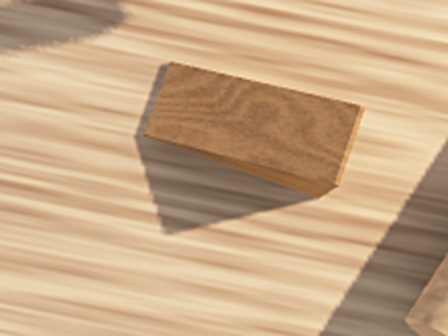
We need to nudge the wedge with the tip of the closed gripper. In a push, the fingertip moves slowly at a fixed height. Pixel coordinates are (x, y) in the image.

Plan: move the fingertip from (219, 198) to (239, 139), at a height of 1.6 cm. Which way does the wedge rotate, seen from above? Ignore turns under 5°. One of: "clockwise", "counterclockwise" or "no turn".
clockwise
